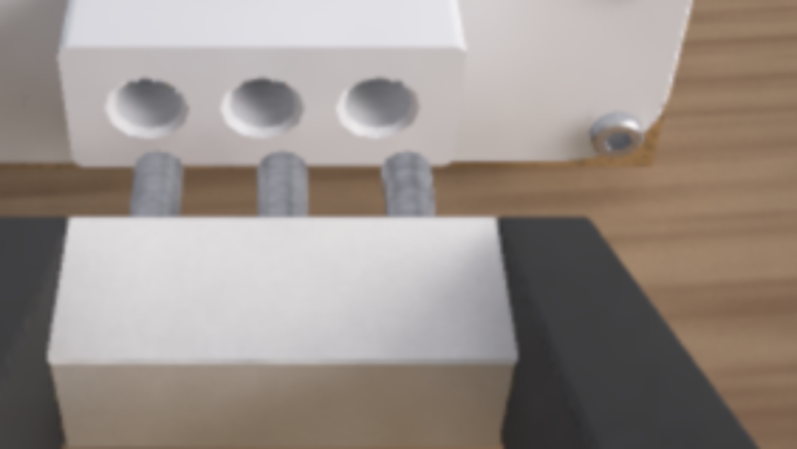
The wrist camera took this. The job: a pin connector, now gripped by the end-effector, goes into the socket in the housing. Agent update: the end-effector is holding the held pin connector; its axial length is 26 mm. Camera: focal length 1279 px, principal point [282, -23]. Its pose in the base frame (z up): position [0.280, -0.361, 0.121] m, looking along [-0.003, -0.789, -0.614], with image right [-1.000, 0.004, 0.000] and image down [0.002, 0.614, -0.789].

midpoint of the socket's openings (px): [262, 108]
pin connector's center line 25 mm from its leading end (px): [282, 398]
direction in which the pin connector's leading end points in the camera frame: [0.00, -0.65, 0.76]
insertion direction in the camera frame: [0.00, -0.61, 0.79]
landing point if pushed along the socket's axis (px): [282, 98]
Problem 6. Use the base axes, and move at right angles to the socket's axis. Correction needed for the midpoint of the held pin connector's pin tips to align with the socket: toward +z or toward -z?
-z
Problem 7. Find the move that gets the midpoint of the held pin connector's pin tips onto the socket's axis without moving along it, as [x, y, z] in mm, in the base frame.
[2.0, 0.0, -1.4]
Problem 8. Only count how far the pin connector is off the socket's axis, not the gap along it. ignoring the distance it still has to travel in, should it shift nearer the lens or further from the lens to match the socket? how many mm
further from the lens, 1 mm
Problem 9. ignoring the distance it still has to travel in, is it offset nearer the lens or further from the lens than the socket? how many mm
nearer the lens, 1 mm
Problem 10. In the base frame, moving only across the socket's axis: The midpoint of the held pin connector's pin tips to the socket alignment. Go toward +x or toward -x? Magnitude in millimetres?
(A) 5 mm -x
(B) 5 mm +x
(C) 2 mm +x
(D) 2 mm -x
C
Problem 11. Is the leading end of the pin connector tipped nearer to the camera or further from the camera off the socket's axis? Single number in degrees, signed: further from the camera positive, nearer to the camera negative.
-2
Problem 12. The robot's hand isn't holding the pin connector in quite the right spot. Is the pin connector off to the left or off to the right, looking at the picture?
It's off to the right.
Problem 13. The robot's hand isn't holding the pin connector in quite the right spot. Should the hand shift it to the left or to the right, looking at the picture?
It should shift it to the left.
